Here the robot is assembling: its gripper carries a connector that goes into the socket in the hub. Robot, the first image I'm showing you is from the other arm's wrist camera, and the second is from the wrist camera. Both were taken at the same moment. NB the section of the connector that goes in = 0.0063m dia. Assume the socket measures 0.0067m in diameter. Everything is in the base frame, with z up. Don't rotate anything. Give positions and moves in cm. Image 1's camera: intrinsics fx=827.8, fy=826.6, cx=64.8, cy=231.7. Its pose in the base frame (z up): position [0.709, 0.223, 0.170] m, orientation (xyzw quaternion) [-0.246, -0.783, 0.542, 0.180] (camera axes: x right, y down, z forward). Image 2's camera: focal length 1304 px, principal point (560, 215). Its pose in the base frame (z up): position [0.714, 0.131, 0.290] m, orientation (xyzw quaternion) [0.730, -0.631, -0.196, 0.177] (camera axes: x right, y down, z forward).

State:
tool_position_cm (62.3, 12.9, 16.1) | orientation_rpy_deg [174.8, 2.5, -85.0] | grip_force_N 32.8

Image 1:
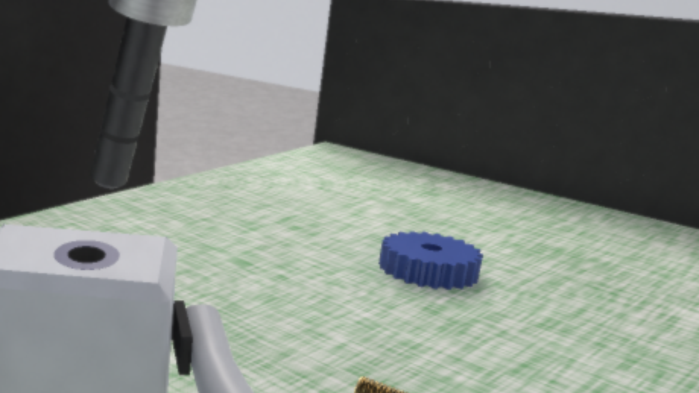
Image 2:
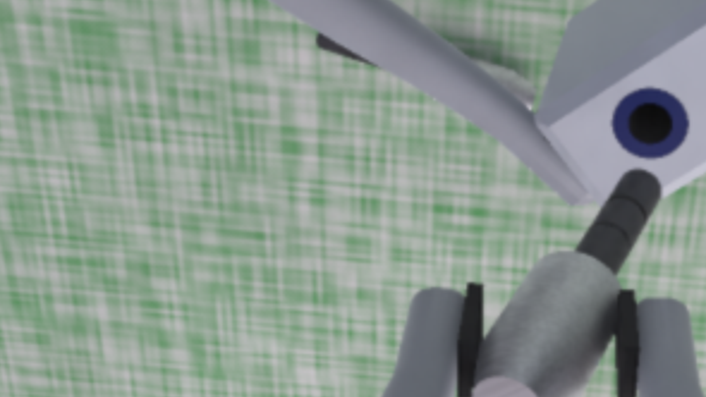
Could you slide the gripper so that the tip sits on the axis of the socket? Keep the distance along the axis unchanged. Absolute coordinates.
(62.7, 12.9, 16.1)
